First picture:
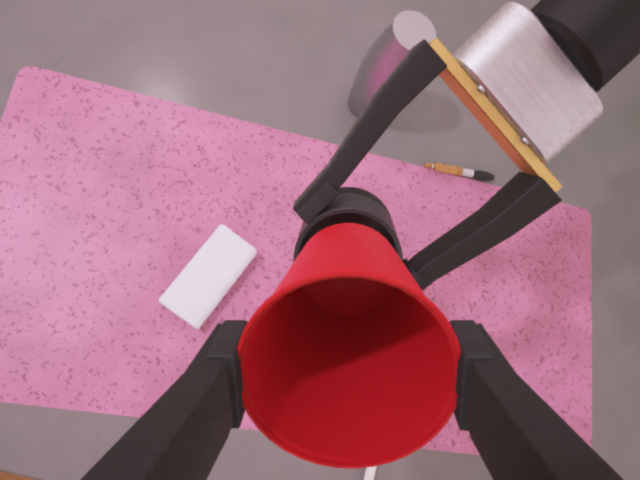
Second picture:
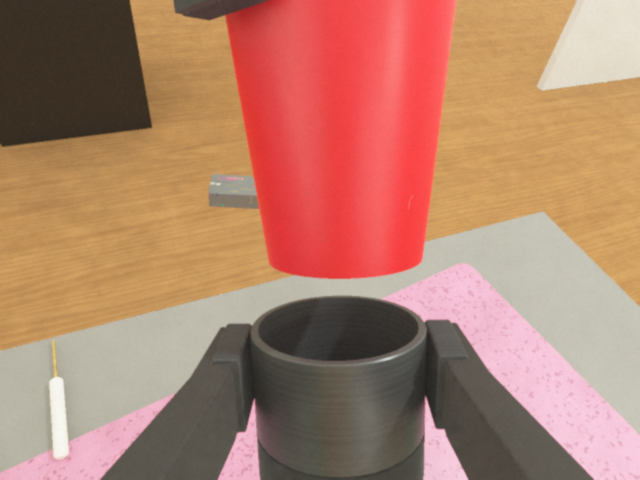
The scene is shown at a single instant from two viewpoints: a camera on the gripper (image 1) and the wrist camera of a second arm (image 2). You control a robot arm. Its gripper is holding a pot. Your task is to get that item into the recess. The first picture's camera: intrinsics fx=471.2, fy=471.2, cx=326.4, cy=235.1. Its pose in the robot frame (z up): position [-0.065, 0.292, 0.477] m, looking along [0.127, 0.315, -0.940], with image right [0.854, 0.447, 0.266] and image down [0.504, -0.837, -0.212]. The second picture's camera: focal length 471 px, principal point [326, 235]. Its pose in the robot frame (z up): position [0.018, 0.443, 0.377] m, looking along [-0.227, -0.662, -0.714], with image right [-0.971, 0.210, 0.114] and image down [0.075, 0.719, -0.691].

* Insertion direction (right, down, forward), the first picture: [0.04, -0.30, 0.95]
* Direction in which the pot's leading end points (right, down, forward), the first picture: [0.04, -0.31, 0.95]
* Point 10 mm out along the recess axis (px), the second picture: [337, 294]
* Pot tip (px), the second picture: [345, 257]
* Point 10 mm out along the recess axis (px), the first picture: [347, 268]
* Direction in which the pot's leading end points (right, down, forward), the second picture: [0.03, 0.98, 0.20]
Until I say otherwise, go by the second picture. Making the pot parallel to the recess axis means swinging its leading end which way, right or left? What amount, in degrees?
Left, 0.2 degrees
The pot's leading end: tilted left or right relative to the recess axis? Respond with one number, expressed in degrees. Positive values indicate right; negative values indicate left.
0.2
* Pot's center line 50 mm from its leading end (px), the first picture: [348, 323]
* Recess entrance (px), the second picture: [337, 323]
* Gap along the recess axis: 23 mm
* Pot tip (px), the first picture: [348, 271]
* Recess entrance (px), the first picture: [347, 261]
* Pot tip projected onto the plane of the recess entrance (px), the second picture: [346, 326]
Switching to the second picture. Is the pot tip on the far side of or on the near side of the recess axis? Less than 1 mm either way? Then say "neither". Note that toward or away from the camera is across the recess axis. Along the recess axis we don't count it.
Near side
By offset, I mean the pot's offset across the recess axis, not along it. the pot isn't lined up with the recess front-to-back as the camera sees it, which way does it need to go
back, away from the camera
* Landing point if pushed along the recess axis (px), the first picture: [347, 254]
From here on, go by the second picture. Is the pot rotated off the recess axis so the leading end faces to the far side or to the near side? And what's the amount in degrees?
Near side, 0.6 degrees
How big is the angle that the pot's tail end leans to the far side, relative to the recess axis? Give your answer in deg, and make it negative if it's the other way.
0.6
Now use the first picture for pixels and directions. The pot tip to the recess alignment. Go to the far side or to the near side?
Far side
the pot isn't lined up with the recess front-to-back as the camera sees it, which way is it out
forward, toward the camera
